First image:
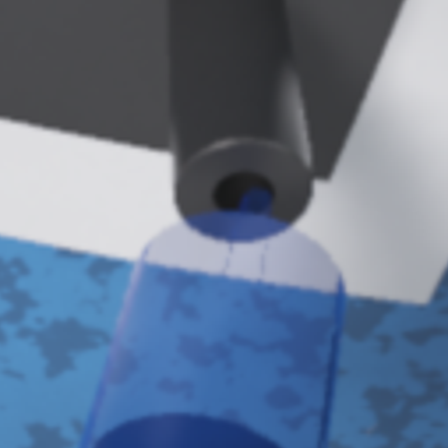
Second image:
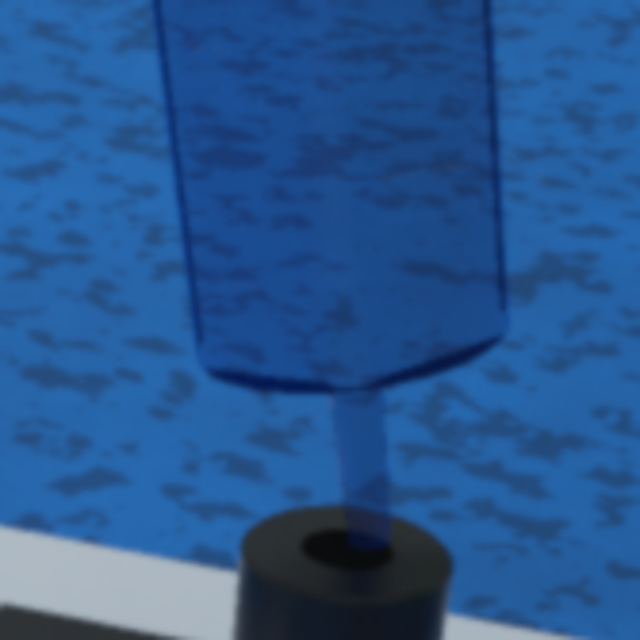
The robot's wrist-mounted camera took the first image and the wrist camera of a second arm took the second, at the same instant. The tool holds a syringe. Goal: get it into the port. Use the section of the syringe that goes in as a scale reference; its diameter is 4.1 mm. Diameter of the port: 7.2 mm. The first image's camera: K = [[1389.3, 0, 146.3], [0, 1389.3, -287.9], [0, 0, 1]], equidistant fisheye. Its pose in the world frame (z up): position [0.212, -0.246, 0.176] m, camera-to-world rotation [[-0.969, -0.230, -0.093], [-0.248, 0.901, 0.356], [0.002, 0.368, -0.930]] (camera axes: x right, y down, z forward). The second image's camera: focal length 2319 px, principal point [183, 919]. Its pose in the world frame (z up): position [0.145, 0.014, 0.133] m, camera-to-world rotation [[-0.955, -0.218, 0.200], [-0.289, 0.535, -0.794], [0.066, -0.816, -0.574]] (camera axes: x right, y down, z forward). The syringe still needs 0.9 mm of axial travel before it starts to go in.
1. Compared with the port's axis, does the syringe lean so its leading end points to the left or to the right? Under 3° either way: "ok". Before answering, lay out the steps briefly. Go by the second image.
Leading end at [370, 540]
30 mm back along its center line: [333, 138]
If it were straight, that would be at [419, 140]
The difference has a component of 85.5 px to the left
At about 14.58 px/mm, that's 85.5 / 14.58 = 5.9 mm
Its back end leans asin(5.9 / 30) = 11° that way, so its leading end points to the right
So: right
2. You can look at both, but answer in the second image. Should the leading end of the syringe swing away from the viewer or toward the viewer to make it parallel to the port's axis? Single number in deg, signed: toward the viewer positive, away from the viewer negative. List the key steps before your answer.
If it were straight, the syringe would be seen about 65° from end-on
It's seen about 66° from end-on
Its back end leans 66 - 65 = 1° away from the viewer, so its leading end points toward the viewer
So: -1
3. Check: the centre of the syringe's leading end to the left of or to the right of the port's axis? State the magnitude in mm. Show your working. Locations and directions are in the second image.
Leading end at [370, 540], port at [347, 549]
Gap along the axis ≈ 0.9 mm
Pushed straight in, it lands at [368, 551]
Its miss has a component of 21.2 px to the right
Scale that way ≈ 13.17 px/mm
Offset = 21.2 / 13.17 = 1.6 mm
So: right, 1.6 mm
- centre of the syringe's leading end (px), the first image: [258, 199]
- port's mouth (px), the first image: [243, 194]
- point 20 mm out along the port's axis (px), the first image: [254, 319]
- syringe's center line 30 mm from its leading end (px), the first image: [218, 387]
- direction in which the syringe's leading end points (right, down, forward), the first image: [0.19, -0.33, 0.92]
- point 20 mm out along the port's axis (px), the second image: [377, 294]
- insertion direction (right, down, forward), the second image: [-0.07, 0.82, 0.57]
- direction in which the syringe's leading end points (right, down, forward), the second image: [0.13, 0.83, 0.54]
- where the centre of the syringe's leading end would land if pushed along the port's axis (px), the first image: [257, 194]
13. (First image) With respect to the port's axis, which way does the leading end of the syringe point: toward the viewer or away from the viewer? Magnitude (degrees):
away, 3°
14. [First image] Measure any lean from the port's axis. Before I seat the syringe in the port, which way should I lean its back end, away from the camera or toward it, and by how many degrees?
Away from the camera, by 3 degrees.
